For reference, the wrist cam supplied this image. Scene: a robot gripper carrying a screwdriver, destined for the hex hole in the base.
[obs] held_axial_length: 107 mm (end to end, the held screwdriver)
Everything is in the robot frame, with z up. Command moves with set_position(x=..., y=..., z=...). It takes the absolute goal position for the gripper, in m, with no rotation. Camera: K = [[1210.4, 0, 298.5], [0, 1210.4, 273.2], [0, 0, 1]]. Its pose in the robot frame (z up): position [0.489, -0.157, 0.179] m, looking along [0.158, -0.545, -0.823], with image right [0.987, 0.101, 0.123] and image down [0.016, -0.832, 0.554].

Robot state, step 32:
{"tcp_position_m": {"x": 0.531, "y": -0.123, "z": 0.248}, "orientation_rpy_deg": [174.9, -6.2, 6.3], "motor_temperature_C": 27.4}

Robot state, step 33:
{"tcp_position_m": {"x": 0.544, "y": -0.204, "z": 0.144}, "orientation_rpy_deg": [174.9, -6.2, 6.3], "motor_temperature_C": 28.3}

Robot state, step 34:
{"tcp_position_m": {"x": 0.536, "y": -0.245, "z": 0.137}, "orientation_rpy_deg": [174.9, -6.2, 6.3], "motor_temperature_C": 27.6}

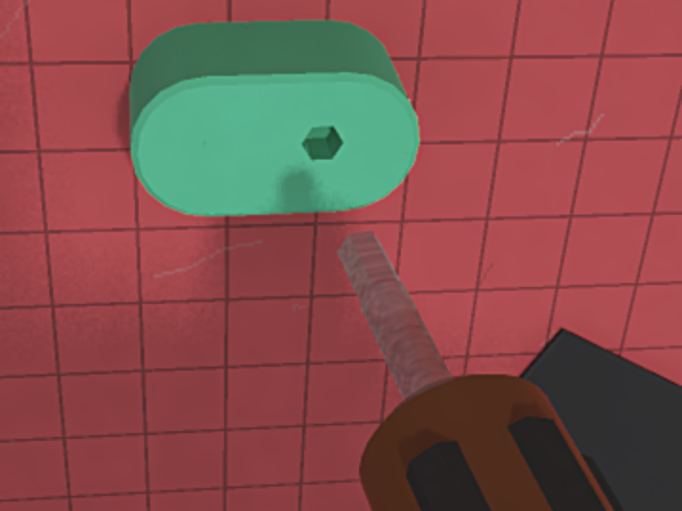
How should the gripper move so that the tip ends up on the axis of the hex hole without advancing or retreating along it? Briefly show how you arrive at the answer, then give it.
Now at {"x": 0.536, "y": -0.245, "z": 0.137}
Move by {"x": 0.000, "y": -0.003, "z": 0.000}
x: 0.536 + 0.000 = 0.536
y: -0.245 - 0.003 = -0.248
z: 0.137 + 0.000 = 0.137
Answer: set_position(x=0.536, y=-0.248, z=0.137)
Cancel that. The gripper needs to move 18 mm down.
set_position(x=0.536, y=-0.245, z=0.119)
